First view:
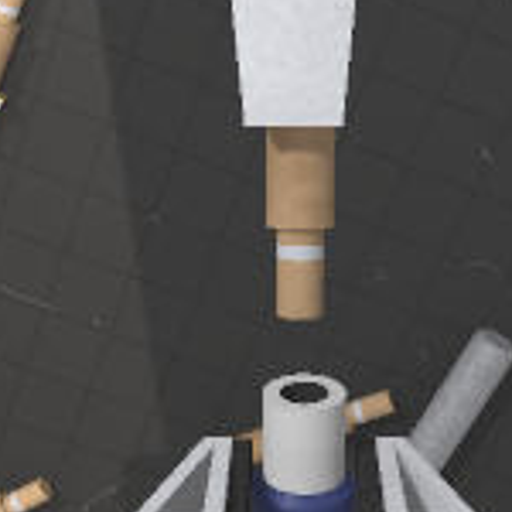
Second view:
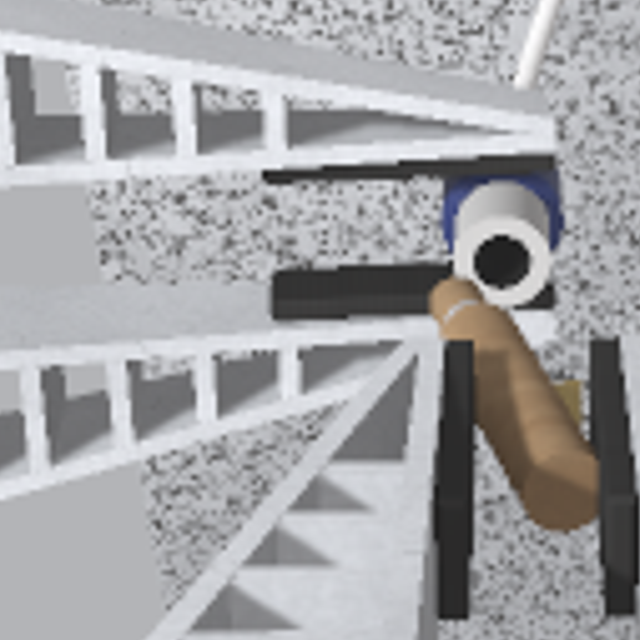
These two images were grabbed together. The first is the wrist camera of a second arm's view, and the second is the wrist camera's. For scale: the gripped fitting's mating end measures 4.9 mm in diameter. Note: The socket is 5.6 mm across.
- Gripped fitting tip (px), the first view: [299, 315]
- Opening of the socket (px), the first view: [304, 392]
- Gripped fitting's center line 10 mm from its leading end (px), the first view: [300, 220]
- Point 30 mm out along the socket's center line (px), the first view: [305, 130]
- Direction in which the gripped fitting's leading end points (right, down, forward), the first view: [-0.01, 0.97, 0.24]
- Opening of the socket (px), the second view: [502, 262]
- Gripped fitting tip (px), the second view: [455, 300]
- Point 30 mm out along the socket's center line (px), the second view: [500, 390]
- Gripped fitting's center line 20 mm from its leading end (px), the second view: [506, 388]
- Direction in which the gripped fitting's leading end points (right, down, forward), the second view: [-0.23, -0.38, 0.90]
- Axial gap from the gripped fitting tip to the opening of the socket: 11.2 mm
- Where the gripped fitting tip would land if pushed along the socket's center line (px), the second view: [458, 257]
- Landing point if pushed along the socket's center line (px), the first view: [299, 409]
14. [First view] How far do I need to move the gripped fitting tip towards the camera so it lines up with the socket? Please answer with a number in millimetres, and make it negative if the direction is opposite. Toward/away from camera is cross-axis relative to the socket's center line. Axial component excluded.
-4.2
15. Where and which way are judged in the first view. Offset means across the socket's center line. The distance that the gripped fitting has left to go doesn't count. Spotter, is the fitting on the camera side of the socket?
Yes
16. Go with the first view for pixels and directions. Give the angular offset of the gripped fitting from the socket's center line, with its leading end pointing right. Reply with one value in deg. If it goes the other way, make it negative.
0
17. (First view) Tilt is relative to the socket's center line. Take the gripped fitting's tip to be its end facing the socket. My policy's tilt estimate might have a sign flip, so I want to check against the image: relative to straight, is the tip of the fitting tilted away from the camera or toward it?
The tip is tilted toward the camera.
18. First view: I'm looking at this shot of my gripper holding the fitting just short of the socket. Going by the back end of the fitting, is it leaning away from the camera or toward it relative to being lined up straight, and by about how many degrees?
Away from the camera, 13°
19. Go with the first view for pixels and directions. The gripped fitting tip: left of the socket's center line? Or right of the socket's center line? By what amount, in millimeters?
0.5 mm left
